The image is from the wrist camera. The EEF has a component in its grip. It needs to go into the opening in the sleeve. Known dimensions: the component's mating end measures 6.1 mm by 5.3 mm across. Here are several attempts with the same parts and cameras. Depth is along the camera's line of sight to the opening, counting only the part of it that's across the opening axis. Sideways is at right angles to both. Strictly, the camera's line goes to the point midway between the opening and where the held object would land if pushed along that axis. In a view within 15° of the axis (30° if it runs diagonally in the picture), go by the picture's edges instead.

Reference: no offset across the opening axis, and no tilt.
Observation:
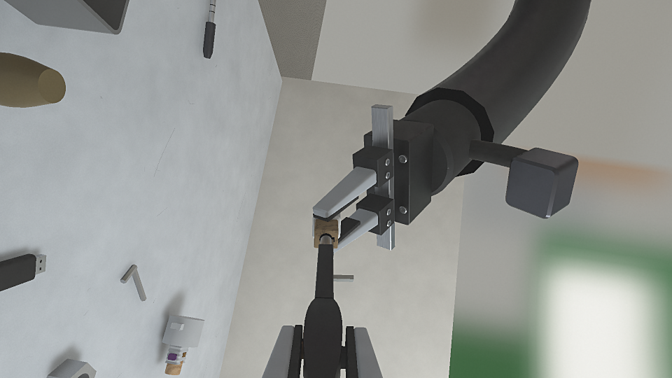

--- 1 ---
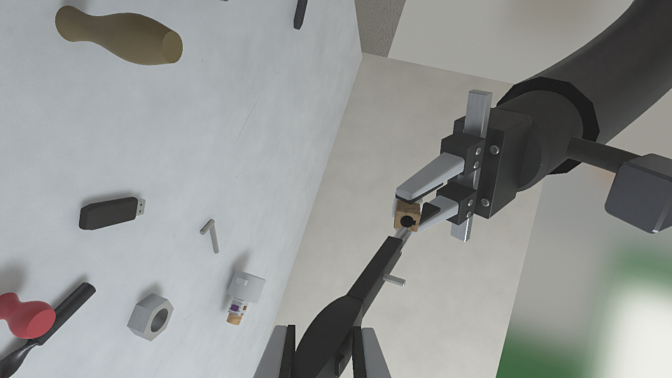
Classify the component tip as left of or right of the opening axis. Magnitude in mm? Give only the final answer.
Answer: left, 1.3 mm
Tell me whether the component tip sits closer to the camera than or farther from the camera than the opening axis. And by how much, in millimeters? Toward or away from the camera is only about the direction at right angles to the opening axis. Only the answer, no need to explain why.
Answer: closer, 0.8 mm
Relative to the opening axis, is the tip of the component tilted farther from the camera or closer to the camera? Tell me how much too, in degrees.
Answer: closer, 4°
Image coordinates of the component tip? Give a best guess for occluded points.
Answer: x=403, y=231
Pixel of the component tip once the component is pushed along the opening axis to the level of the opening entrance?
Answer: x=404, y=219
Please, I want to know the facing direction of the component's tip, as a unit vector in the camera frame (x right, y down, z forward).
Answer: [0.47, -0.39, 0.79]

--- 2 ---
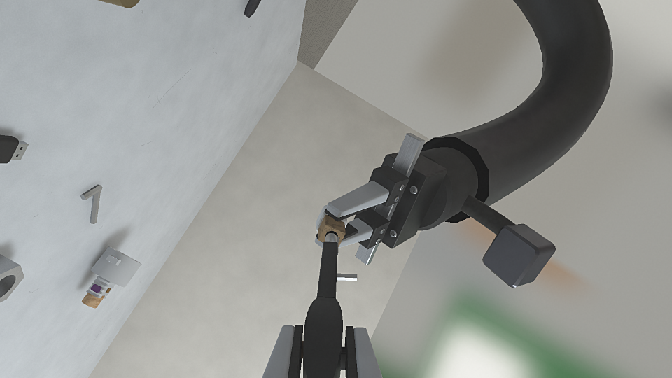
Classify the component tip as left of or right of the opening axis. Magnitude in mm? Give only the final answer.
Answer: left, 0.2 mm
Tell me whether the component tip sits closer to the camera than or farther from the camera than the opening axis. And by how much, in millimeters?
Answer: closer, 3.7 mm
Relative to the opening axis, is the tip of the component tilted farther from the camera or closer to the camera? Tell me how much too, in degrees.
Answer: closer, 1°
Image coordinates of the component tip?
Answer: x=331, y=237
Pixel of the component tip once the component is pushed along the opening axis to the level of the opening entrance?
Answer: x=331, y=229
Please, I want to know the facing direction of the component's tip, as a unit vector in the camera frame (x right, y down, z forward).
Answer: [0.03, -0.33, 0.94]

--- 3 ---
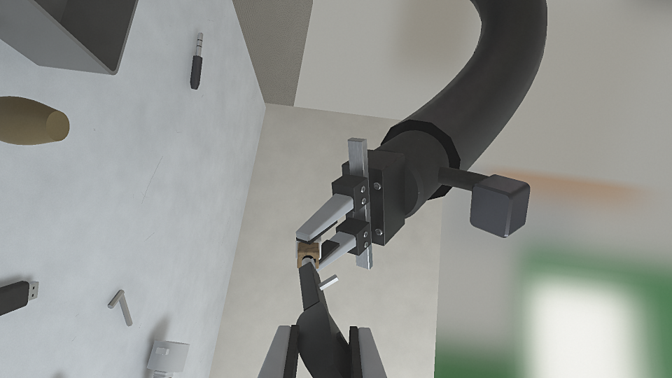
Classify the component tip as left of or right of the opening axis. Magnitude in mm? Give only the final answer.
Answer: left, 0.5 mm
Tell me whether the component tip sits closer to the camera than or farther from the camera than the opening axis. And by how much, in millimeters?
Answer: closer, 6.8 mm
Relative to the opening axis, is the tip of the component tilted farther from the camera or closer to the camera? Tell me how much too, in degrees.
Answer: farther, 6°
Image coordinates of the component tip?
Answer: x=307, y=262
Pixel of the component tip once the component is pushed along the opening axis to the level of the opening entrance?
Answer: x=307, y=248
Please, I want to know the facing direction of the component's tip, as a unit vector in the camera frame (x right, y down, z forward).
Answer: [-0.13, -0.15, 0.98]

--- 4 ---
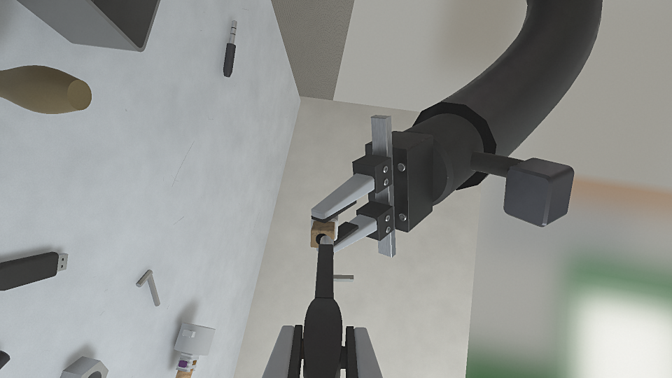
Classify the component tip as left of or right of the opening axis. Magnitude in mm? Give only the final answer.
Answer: right, 2.0 mm
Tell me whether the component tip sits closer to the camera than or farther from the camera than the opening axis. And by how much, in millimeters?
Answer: closer, 3.6 mm
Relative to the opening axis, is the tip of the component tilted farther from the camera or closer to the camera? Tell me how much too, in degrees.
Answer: closer, 3°
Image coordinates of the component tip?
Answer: x=326, y=240
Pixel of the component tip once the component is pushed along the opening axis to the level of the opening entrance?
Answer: x=327, y=233
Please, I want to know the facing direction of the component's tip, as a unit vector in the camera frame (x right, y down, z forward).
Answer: [0.00, -0.31, 0.95]

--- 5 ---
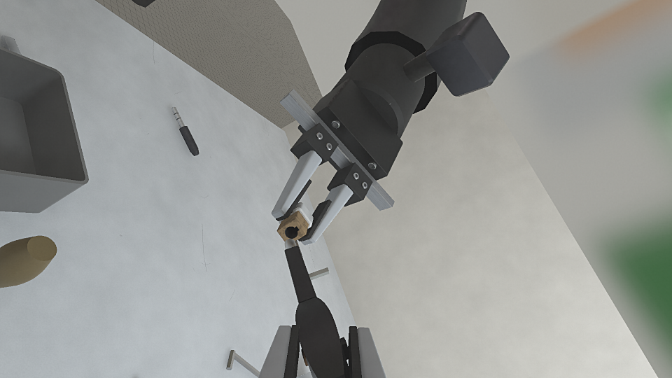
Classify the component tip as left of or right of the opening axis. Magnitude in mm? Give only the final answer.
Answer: right, 1.3 mm
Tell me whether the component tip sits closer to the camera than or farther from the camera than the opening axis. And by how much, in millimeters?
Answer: farther, 2.1 mm
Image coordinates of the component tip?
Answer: x=290, y=243
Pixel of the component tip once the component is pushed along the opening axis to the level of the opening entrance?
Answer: x=292, y=237
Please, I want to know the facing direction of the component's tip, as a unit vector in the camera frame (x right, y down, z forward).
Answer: [-0.24, -0.29, 0.93]

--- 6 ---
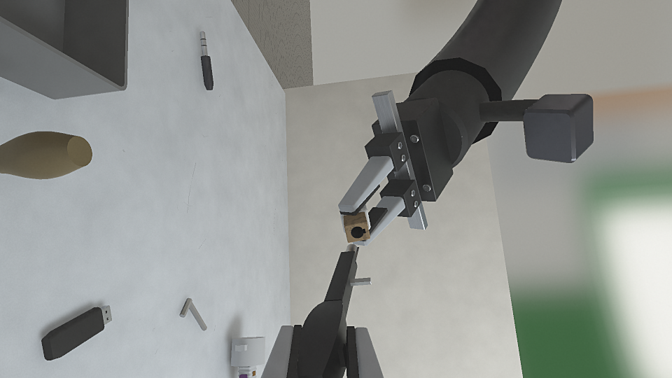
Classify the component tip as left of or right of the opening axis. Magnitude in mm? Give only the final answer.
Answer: left, 3.5 mm
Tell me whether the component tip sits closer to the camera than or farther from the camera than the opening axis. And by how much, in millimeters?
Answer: farther, 4.3 mm
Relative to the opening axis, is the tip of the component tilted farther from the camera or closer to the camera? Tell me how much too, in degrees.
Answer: farther, 5°
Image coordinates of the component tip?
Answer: x=352, y=248
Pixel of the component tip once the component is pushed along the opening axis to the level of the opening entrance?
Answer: x=351, y=241
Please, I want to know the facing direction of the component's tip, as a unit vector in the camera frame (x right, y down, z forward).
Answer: [0.16, -0.25, 0.95]
